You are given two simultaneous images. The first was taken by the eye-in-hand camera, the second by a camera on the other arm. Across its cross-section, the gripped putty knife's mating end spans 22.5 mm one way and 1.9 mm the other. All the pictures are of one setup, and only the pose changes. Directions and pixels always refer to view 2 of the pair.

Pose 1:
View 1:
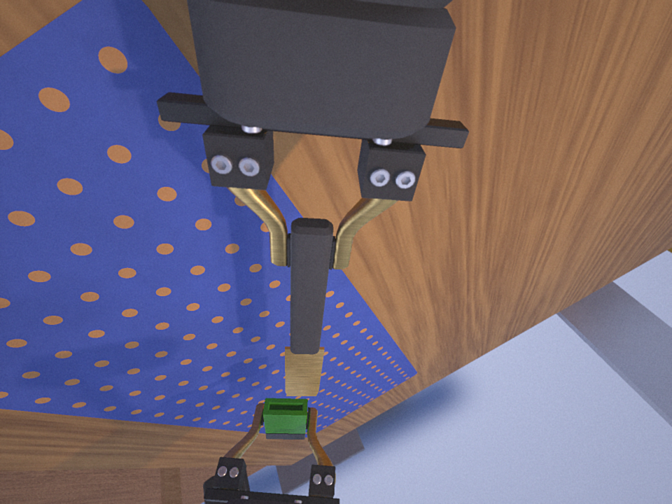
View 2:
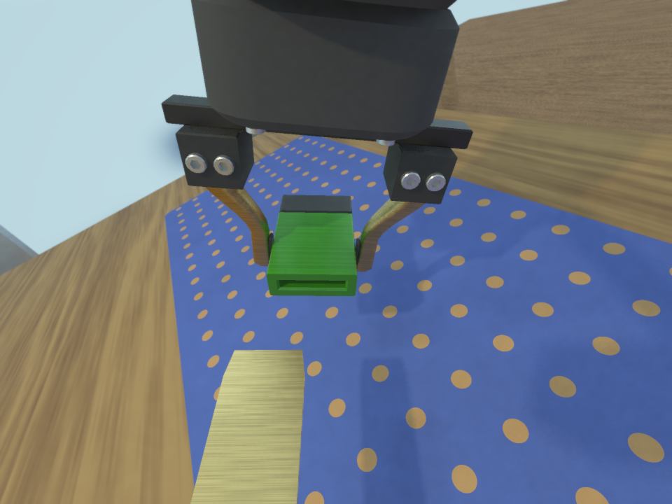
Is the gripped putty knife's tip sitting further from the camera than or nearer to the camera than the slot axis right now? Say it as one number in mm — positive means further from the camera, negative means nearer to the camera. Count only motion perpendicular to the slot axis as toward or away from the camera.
-2.7
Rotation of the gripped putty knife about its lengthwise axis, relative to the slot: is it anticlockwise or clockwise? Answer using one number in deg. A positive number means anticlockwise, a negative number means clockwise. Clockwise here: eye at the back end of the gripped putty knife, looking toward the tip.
1.6
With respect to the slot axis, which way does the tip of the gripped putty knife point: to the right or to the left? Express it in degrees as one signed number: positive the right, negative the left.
0.0
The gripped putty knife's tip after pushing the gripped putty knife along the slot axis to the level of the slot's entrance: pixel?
(280, 277)

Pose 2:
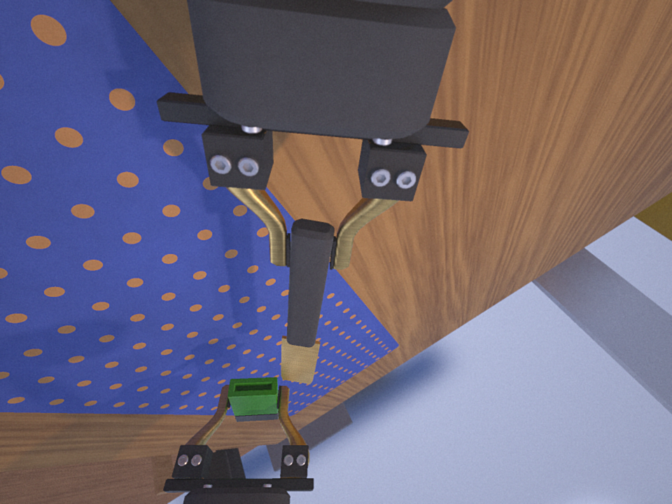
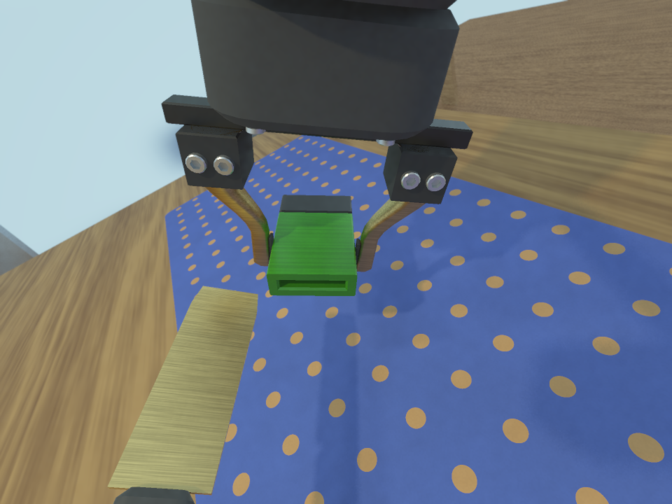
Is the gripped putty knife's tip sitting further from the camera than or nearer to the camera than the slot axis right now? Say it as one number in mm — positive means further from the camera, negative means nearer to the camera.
8.6
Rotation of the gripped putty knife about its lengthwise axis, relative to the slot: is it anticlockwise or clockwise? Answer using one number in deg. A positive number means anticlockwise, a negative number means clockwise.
-10.7
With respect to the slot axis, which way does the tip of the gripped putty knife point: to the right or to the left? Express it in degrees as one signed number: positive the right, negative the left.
1.8
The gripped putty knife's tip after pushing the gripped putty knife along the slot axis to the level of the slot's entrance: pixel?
(231, 287)

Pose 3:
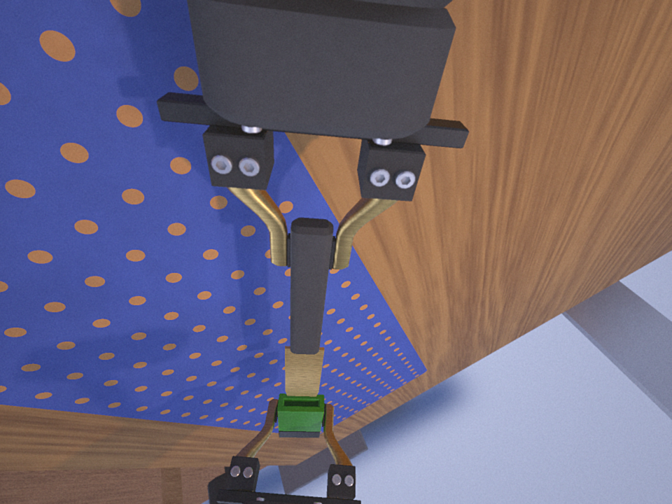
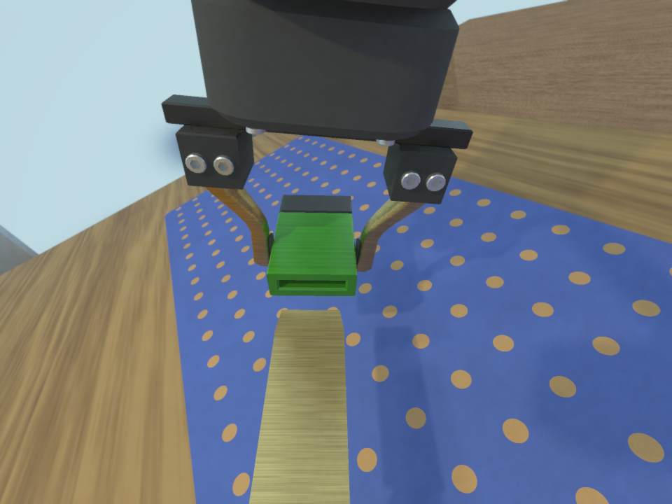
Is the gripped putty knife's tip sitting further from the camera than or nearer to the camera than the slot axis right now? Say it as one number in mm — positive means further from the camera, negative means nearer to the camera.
0.0
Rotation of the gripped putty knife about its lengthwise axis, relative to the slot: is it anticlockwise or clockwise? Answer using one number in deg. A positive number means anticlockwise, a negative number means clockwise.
0.0
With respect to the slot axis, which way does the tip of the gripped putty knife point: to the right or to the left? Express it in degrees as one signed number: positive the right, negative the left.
0.0
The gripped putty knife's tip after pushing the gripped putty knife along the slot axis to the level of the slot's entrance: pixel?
(312, 285)

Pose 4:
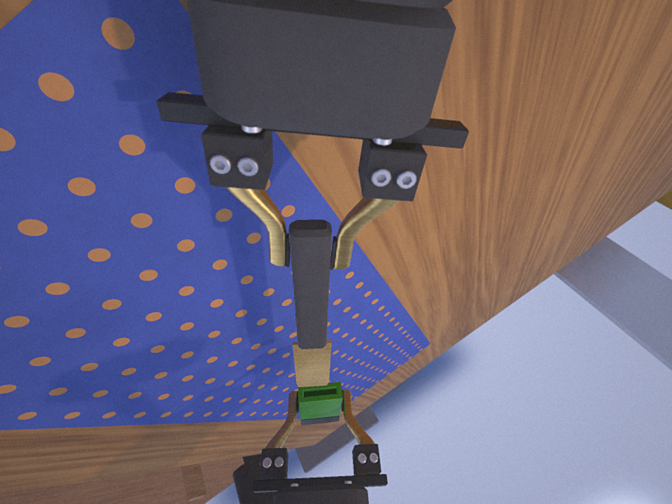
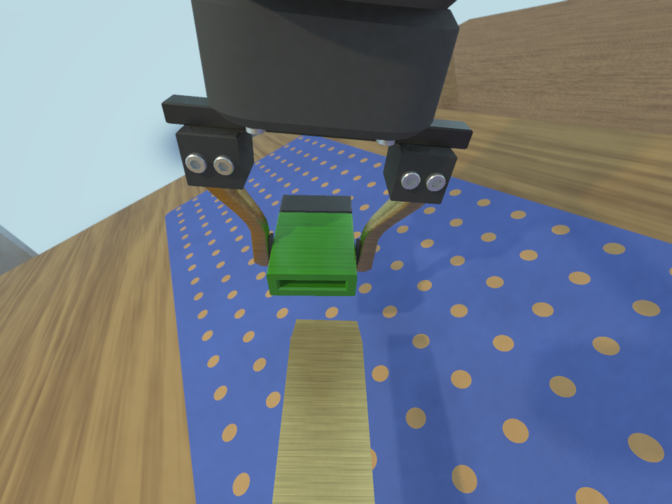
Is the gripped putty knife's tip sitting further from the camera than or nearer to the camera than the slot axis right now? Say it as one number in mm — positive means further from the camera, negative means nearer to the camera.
-1.9
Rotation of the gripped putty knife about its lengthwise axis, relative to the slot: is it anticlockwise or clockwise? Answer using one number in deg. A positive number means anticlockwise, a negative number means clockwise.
-1.6
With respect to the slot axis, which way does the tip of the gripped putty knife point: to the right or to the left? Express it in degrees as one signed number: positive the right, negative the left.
0.2
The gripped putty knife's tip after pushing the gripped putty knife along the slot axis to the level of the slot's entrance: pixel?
(327, 282)

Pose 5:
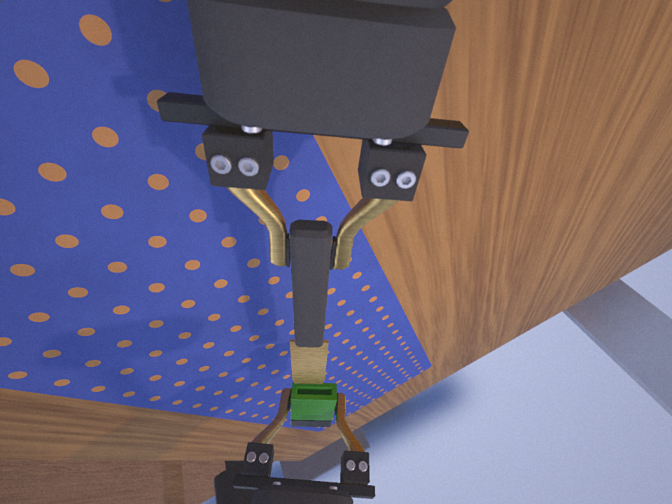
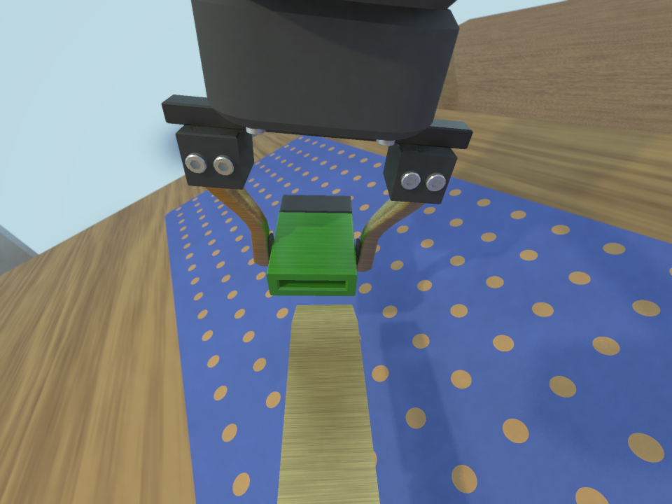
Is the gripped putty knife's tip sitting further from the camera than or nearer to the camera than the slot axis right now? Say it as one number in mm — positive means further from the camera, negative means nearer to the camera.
1.9
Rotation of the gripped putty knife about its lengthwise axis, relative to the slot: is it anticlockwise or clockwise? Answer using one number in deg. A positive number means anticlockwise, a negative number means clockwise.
0.0
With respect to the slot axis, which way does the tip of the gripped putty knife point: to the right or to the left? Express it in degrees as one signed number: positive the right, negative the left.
-1.7
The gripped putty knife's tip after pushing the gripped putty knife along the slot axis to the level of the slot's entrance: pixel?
(324, 289)
